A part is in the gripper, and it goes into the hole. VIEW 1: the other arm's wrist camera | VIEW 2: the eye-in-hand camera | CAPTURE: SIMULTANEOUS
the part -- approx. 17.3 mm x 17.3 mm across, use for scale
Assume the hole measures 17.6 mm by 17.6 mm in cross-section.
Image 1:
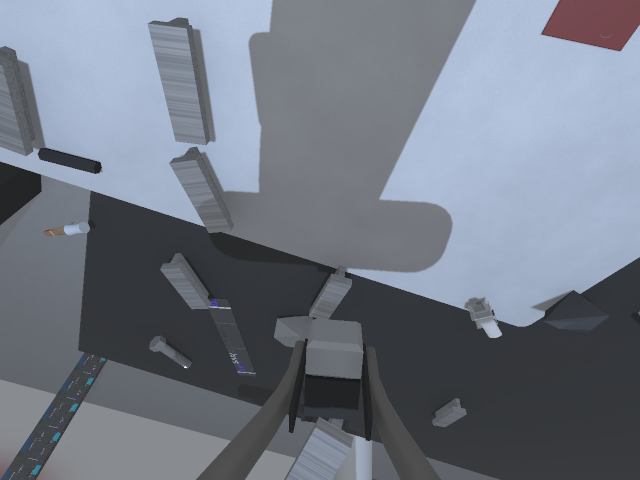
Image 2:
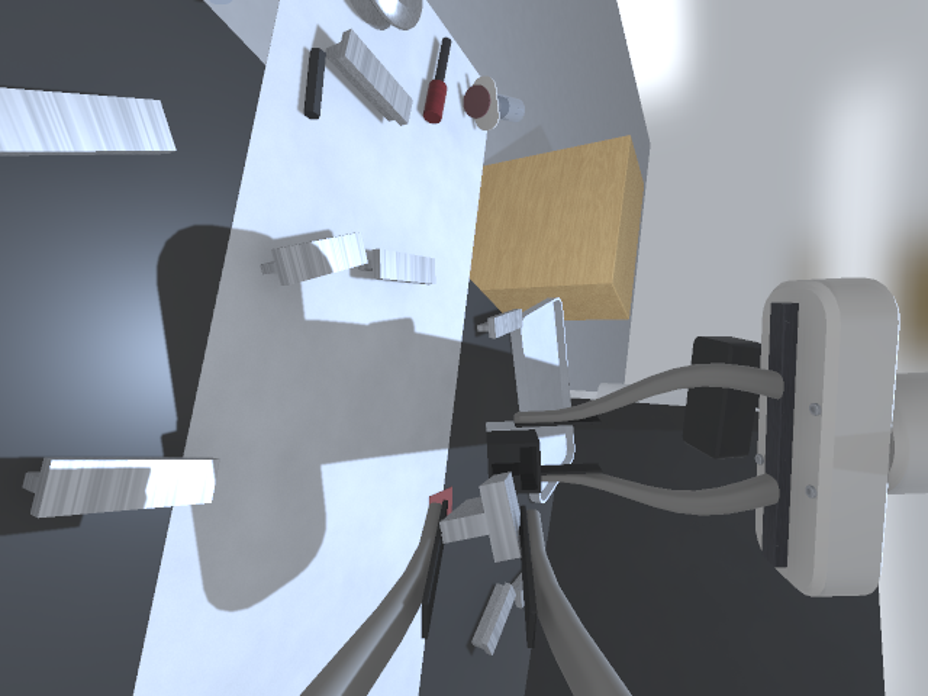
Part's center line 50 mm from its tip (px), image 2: (478, 522)
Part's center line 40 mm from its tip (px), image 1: (305, 476)
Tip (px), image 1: (337, 422)
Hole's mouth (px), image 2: (514, 469)
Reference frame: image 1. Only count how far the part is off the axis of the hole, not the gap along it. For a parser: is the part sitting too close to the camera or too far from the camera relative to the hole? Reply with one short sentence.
It is too far from the camera.
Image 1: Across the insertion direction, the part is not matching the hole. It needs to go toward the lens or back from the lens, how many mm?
Toward the lens, 9.4 mm.
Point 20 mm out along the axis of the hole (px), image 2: (518, 491)
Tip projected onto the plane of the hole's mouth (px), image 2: (490, 478)
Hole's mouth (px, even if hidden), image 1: (331, 399)
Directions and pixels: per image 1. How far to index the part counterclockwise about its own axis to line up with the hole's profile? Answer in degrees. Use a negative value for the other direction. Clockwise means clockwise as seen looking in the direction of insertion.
-10.4
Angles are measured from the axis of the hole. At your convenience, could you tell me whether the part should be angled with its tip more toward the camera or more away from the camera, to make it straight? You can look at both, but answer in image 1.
Away
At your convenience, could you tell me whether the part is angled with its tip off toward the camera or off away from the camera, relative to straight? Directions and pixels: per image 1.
Toward
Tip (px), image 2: (492, 501)
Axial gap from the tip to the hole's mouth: 20.2 mm
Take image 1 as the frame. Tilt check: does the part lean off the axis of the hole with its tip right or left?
Right
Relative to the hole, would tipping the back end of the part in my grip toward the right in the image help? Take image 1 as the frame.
Yes
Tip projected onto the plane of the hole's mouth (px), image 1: (340, 384)
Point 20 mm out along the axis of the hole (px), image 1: (329, 438)
